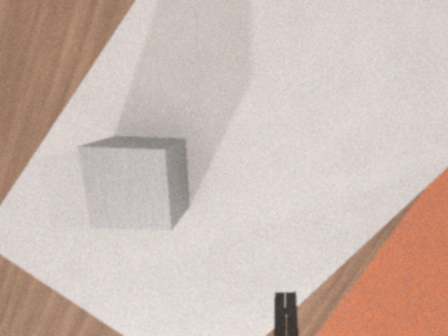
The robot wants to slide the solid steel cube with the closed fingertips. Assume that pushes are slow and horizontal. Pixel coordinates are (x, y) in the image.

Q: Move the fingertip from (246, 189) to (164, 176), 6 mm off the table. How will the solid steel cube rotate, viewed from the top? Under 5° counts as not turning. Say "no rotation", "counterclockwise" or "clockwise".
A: no rotation

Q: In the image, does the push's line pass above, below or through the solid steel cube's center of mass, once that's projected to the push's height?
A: Through it

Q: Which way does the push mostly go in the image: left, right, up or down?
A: left
